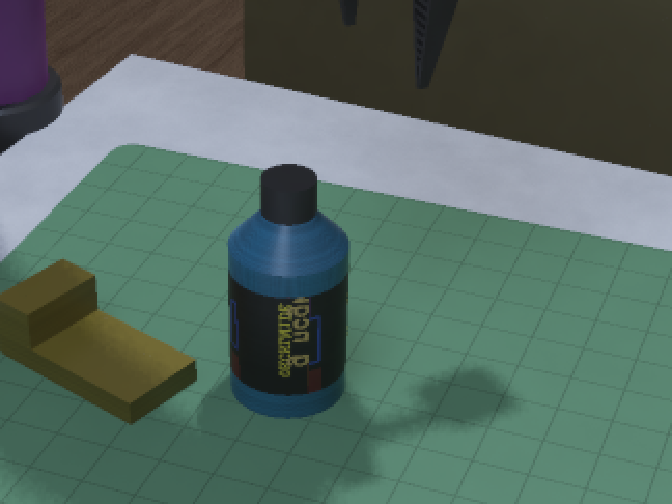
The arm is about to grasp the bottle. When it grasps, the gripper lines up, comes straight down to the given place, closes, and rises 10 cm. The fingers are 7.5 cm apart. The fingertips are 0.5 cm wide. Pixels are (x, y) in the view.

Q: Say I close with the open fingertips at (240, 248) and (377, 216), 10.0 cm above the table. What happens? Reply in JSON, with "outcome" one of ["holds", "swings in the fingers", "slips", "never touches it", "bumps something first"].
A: {"outcome": "slips"}
